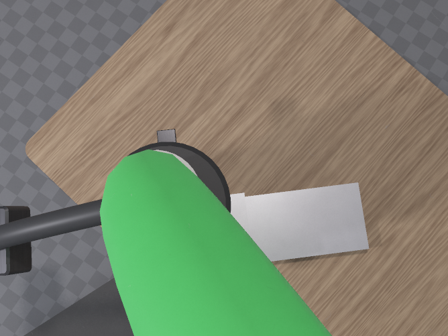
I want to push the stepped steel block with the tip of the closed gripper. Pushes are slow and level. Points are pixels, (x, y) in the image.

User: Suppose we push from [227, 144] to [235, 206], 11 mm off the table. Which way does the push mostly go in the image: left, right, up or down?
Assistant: down

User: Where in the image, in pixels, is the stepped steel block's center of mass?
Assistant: [261, 228]

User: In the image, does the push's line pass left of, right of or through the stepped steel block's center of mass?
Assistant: Left of it

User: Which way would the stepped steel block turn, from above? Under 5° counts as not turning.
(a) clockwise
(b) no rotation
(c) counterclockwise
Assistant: c
